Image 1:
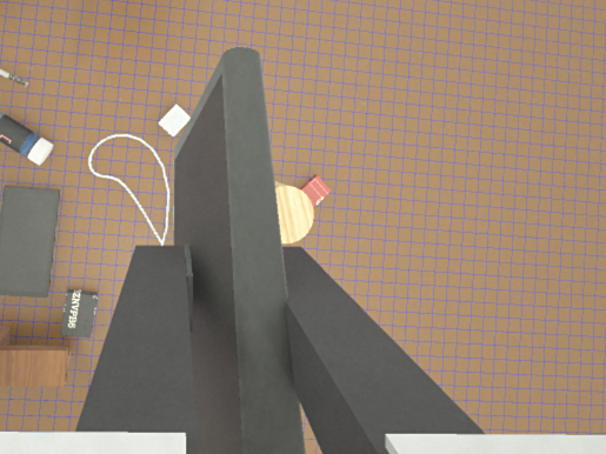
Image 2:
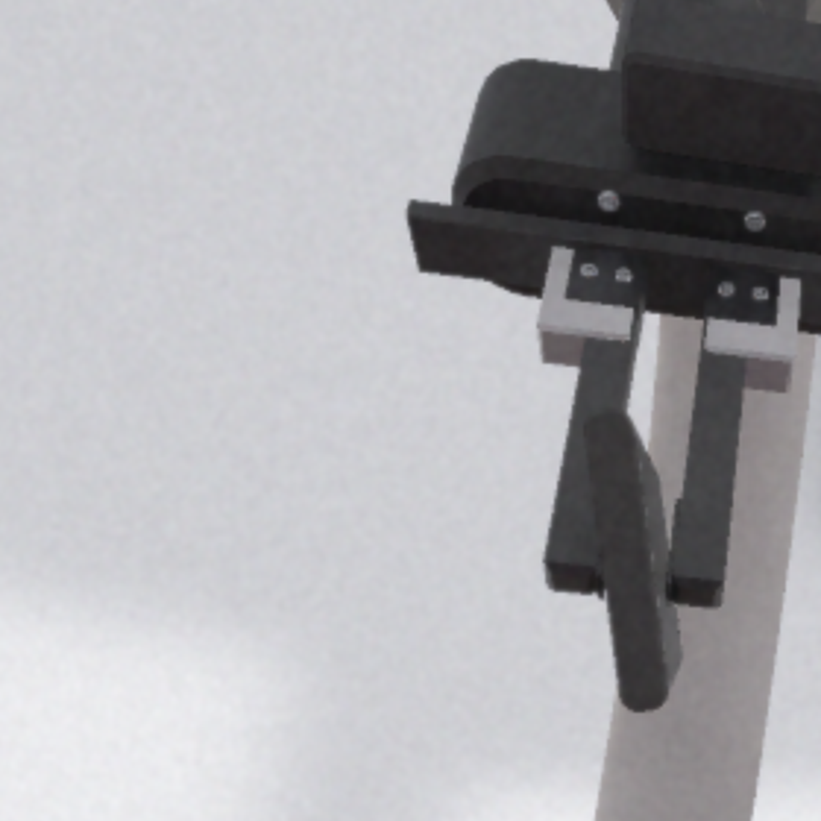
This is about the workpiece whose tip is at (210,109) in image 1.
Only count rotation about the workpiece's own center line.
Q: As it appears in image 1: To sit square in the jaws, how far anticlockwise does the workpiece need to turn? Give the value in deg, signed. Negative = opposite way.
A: 13
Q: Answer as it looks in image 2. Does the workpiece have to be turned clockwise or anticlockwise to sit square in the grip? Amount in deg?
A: Clockwise, 13 deg
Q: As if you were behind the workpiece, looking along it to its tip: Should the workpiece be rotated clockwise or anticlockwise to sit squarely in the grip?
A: Anticlockwise
